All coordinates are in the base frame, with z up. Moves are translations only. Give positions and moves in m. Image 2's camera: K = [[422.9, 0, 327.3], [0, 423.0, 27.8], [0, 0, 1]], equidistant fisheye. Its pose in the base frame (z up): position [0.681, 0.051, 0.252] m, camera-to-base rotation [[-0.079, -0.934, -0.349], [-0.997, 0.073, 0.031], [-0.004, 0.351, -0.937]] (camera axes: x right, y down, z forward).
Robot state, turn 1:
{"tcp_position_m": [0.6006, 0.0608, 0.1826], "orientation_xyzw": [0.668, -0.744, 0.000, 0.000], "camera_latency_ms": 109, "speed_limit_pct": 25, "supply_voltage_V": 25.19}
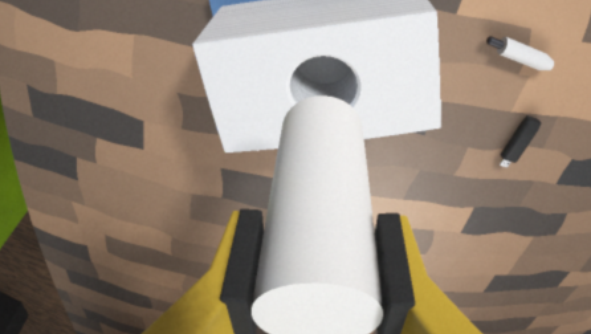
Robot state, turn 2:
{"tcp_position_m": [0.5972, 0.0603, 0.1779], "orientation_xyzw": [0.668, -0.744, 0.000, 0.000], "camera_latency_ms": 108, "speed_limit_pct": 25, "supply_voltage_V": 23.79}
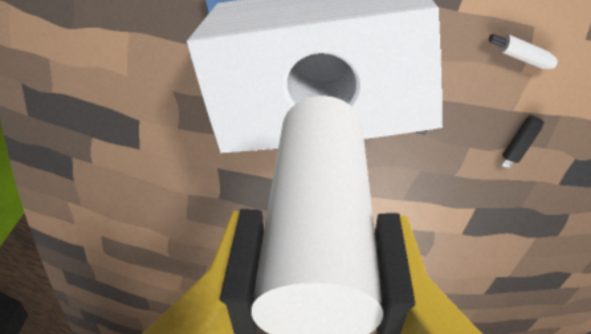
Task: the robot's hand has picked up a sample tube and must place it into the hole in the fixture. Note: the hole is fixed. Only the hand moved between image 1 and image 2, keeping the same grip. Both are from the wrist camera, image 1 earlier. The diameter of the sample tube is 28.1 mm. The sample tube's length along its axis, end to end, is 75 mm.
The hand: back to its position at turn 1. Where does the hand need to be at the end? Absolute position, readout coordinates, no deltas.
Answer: [0.6006, 0.0608, 0.1826]
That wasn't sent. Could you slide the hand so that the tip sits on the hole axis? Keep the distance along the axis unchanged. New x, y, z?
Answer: [0.5931, 0.0615, 0.1779]
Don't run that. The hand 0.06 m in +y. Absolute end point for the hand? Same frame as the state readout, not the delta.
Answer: [0.5972, 0.1203, 0.1779]
